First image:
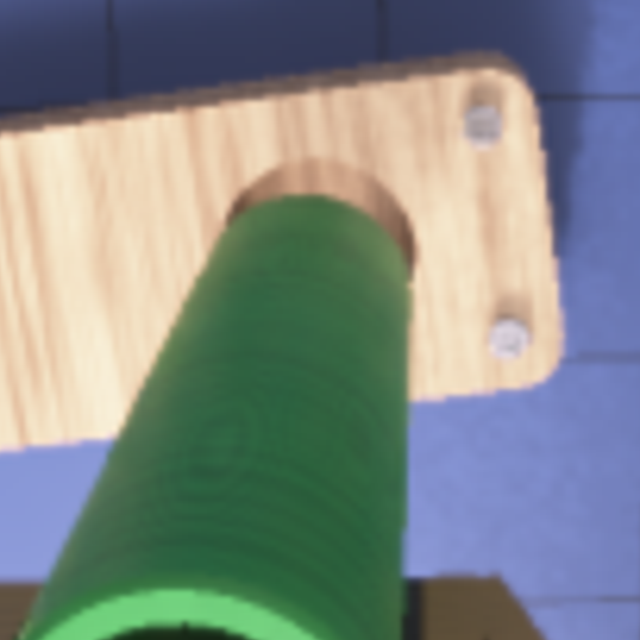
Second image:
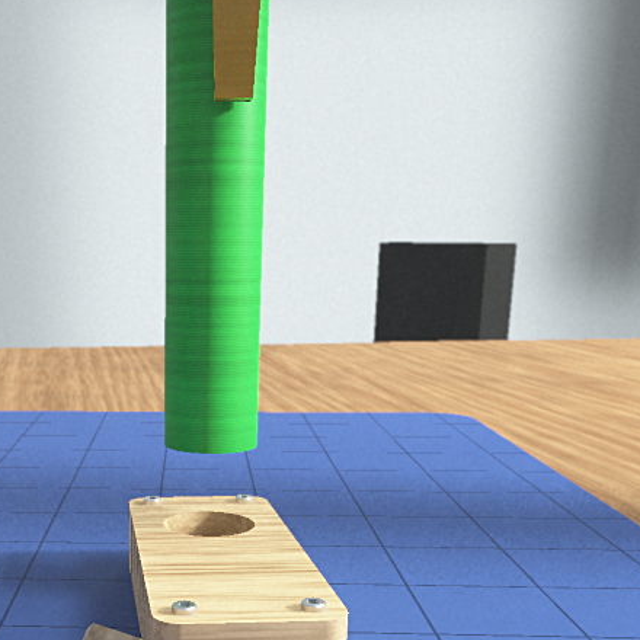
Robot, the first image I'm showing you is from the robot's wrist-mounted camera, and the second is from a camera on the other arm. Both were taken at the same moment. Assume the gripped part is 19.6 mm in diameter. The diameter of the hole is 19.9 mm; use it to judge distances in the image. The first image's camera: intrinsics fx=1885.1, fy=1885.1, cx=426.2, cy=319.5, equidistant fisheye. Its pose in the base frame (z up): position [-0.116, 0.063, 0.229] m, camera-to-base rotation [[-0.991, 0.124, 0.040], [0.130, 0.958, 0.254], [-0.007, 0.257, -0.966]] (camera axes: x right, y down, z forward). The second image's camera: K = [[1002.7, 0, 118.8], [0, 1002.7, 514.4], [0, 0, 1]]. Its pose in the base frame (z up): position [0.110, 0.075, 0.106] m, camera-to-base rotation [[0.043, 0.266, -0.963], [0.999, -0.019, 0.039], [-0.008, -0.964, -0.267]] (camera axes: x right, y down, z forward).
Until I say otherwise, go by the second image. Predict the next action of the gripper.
It's lined up and straight, so push it straight in.
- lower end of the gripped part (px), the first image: [305, 299]
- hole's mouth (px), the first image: [317, 256]
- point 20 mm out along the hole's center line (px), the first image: [302, 306]
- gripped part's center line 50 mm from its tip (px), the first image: [258, 486]
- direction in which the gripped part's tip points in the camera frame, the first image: [0.00, -0.26, 0.97]
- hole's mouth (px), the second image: [208, 523]
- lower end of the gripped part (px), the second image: [210, 444]
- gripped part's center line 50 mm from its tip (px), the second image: [214, 198]
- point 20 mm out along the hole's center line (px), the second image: [210, 432]
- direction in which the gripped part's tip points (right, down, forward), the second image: [0.01, 0.97, 0.26]
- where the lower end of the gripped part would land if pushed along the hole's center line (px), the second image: [208, 523]
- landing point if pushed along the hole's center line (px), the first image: [317, 256]
